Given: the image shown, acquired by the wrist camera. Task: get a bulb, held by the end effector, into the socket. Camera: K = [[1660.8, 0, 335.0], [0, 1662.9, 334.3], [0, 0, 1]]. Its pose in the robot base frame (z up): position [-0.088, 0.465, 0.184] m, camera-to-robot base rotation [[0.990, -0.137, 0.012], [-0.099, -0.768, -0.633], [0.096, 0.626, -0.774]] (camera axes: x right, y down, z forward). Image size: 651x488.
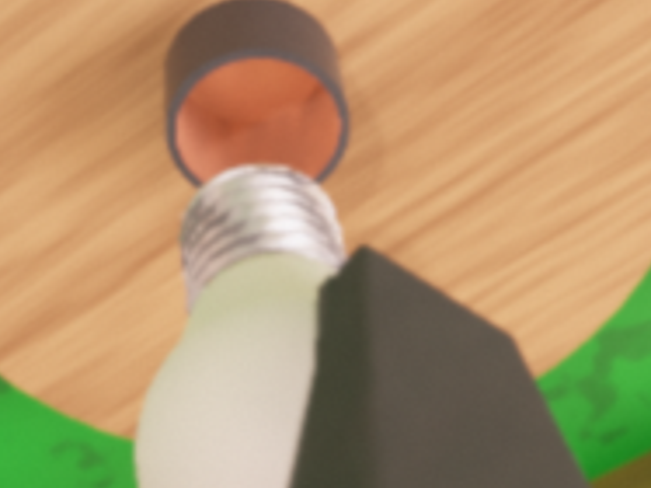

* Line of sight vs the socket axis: 32 deg
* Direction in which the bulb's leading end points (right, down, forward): [-0.14, -0.61, 0.78]

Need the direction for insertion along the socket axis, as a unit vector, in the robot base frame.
[0.00, 0.00, -1.00]
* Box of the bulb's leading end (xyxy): [183, 166, 329, 287]

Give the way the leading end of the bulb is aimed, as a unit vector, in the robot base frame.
[-0.05, -0.01, -1.00]
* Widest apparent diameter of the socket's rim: 162 px
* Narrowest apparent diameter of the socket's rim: 138 px
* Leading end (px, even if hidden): (256, 228)

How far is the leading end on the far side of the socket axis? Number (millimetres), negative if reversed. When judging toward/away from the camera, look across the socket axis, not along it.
+0.3

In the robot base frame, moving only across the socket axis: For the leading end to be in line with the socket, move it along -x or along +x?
+x
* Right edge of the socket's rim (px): (338, 122)
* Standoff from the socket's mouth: 18.5 mm
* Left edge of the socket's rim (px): (177, 139)
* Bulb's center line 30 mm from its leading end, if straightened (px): (276, 418)

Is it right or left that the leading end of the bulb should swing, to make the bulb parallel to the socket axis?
Right

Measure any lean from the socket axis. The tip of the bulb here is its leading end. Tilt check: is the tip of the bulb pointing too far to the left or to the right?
left
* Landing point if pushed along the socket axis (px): (247, 134)

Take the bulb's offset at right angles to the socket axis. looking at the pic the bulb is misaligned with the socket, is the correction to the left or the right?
to the right
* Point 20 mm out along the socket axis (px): (269, 232)

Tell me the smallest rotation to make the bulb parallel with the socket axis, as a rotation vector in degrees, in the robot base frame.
[1, -3, 0]
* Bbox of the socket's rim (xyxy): [177, 59, 339, 198]
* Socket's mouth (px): (258, 130)
